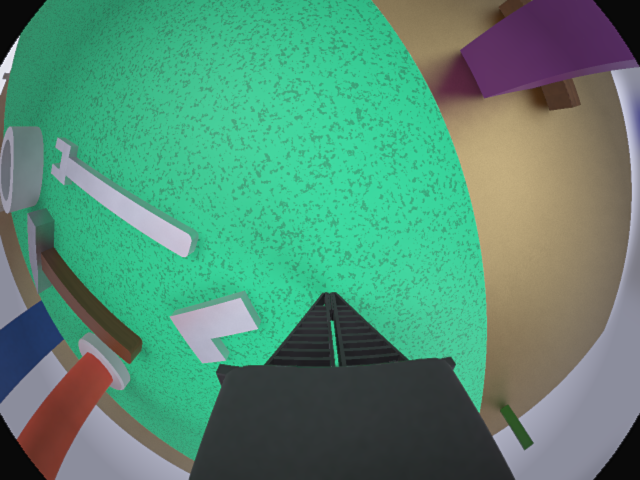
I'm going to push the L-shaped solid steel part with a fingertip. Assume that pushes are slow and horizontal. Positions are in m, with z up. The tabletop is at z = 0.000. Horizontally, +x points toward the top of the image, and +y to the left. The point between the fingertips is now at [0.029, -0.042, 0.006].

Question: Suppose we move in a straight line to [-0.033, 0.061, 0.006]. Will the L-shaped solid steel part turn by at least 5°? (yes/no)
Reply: yes

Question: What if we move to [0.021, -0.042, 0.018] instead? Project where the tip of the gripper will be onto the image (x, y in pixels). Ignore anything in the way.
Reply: [330, 318]
